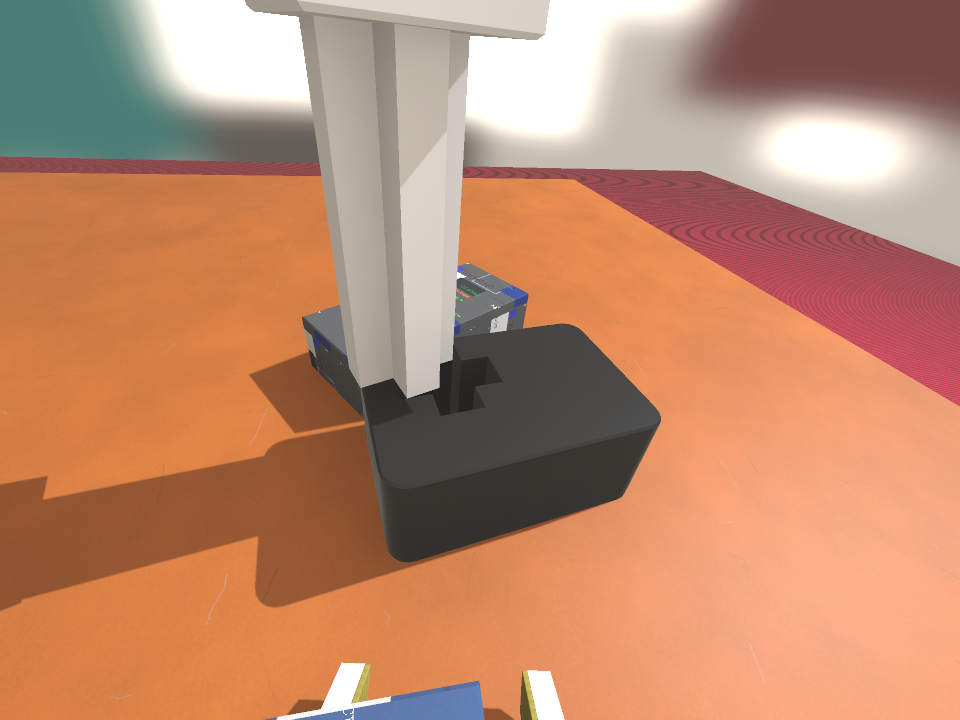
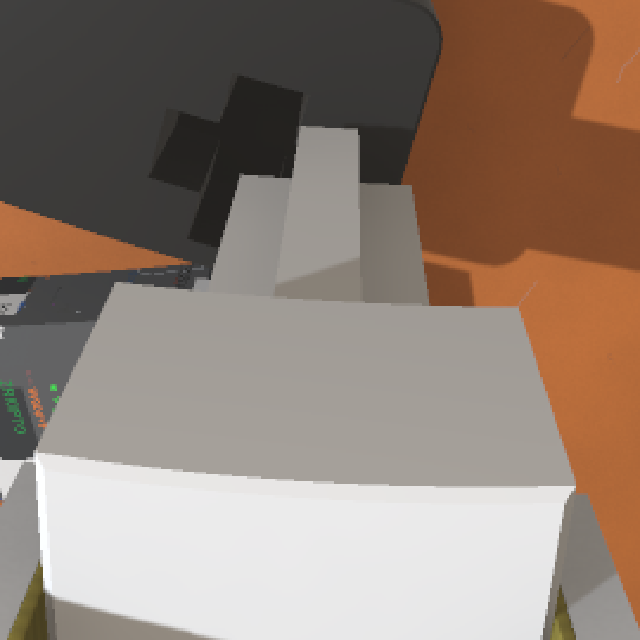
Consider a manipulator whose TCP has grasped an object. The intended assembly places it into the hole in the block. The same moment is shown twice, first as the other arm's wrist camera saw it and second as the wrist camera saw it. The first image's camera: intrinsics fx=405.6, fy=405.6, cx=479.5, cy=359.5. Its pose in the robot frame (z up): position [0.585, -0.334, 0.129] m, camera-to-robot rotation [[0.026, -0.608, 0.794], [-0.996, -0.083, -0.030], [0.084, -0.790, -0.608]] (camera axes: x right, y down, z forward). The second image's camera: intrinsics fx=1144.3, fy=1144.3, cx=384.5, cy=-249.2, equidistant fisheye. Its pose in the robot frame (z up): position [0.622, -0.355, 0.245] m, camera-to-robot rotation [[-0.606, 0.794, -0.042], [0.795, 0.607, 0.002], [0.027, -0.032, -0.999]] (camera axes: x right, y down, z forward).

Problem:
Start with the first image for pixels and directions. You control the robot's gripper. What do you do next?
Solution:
Turn the object 12° clockwise, as seen from its tail end. Move the object 15 mm right and 3 mm away from the camera. Then slide it straight in.

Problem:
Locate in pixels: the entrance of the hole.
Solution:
(447, 376)

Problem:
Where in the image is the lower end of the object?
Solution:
(402, 363)

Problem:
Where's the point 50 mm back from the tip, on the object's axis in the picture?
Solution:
(395, 202)

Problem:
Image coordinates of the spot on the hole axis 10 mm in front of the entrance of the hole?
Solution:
(448, 352)

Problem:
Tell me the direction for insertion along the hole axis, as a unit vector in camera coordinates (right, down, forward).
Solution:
[-0.08, 0.79, 0.61]

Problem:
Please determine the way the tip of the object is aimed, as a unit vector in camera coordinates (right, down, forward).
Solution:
[-0.08, 0.79, 0.61]

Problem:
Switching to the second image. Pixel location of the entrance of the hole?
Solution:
(247, 169)

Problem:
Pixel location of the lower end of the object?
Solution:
(324, 207)

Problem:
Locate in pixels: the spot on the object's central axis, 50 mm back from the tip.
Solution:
(316, 330)

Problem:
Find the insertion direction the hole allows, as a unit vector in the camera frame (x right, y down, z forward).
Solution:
[-0.03, 0.03, 1.00]

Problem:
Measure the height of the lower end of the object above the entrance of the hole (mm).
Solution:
8 mm

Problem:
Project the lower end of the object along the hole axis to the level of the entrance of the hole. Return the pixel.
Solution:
(325, 191)

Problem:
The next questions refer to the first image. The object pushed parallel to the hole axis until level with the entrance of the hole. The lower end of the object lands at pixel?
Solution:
(403, 383)

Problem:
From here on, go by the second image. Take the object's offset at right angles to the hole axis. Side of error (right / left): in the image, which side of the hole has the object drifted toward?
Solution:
Right

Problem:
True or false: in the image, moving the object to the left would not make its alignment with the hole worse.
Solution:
True
